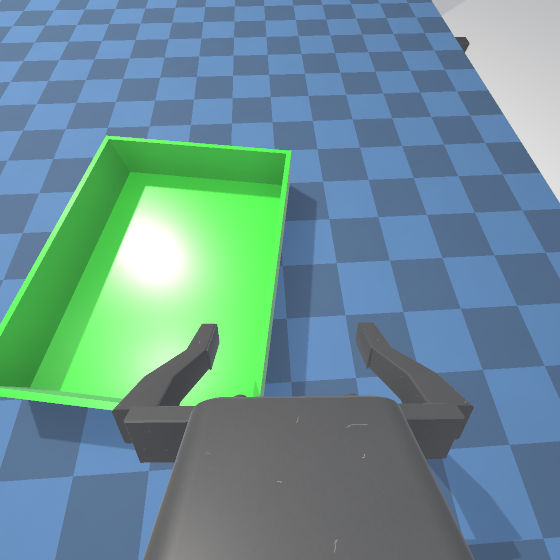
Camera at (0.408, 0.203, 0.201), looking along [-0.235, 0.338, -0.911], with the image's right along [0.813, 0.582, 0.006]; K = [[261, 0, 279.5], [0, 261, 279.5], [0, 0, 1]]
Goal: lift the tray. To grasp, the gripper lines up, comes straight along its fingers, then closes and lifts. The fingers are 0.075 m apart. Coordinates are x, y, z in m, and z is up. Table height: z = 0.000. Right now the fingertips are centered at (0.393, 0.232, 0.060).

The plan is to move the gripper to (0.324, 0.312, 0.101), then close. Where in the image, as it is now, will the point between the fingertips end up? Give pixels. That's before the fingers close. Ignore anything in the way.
(271, 130)

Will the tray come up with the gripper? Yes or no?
No
